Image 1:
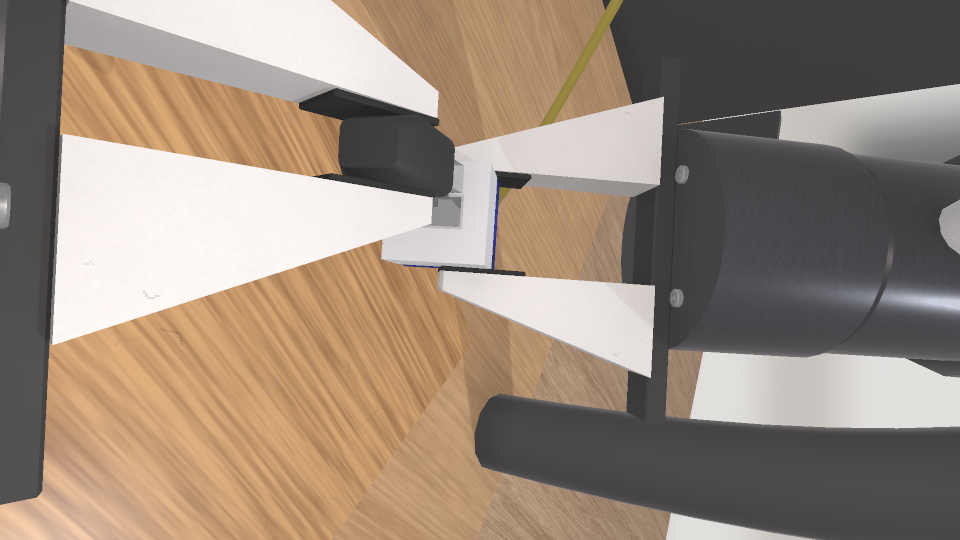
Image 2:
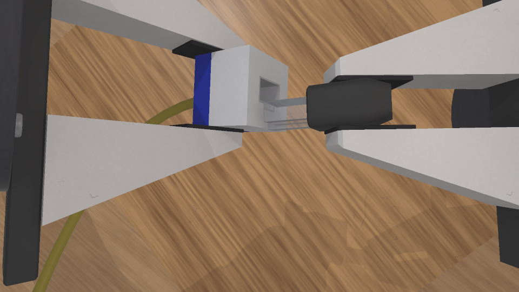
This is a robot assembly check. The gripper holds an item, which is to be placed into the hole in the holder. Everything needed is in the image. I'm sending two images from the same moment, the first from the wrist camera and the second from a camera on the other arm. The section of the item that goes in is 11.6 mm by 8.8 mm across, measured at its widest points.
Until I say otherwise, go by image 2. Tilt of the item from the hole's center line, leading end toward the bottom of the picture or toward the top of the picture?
Down

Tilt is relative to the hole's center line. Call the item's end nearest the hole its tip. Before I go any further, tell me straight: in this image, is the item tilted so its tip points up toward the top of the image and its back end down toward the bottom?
No

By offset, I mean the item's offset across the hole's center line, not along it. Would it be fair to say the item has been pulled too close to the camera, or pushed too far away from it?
pulled

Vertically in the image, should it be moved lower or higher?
Higher

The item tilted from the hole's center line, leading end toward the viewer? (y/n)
Yes

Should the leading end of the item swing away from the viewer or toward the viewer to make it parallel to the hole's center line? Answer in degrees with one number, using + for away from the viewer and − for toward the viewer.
9
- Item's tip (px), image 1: (441, 179)
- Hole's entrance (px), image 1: (435, 211)
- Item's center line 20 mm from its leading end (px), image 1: (408, 162)
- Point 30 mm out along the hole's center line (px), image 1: (403, 183)
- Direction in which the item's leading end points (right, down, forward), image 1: [0.27, 0.01, 0.96]
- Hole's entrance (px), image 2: (269, 92)
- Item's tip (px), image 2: (270, 114)
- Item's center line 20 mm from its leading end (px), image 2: (328, 108)
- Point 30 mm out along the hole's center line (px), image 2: (357, 84)
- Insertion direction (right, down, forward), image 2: [-0.83, -0.02, 0.55]
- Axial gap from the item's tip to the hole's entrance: 0.001 m
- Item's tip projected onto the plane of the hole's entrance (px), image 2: (267, 114)
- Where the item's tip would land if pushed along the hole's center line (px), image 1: (441, 180)
